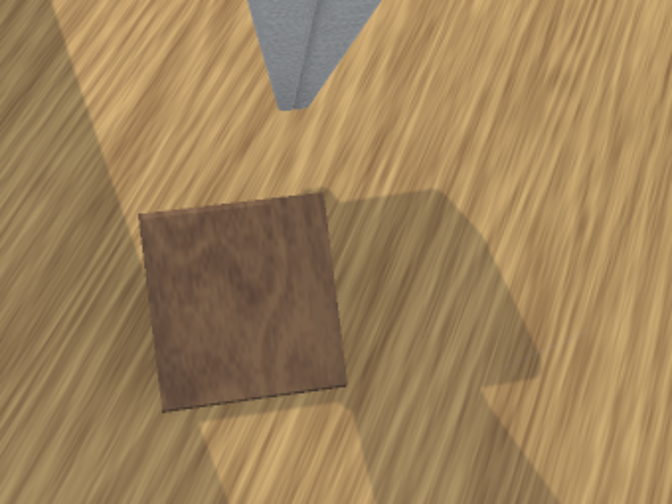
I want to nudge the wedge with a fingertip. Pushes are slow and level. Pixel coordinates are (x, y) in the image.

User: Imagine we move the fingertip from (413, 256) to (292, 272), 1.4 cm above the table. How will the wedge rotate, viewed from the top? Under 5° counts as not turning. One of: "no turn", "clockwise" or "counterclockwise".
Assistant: no turn

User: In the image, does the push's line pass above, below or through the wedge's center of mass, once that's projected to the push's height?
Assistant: Through it

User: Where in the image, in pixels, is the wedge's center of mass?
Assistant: (239, 285)
